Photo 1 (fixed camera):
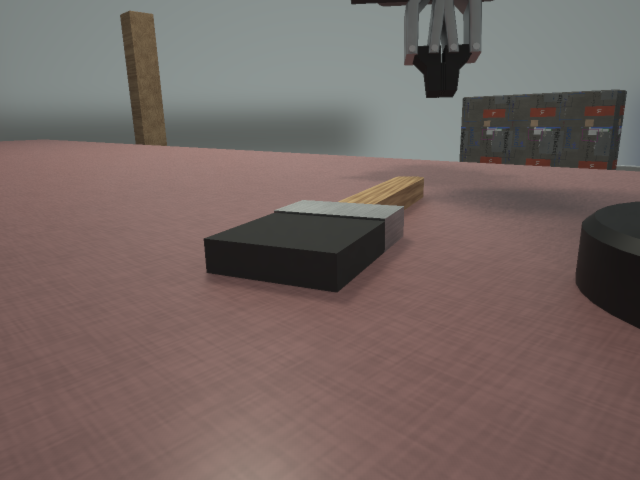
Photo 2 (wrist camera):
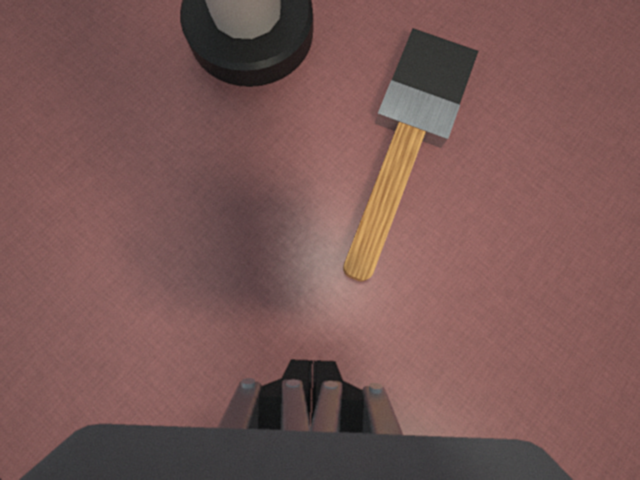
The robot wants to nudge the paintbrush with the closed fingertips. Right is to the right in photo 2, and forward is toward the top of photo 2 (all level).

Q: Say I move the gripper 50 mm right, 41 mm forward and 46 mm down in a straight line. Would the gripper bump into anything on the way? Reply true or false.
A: false
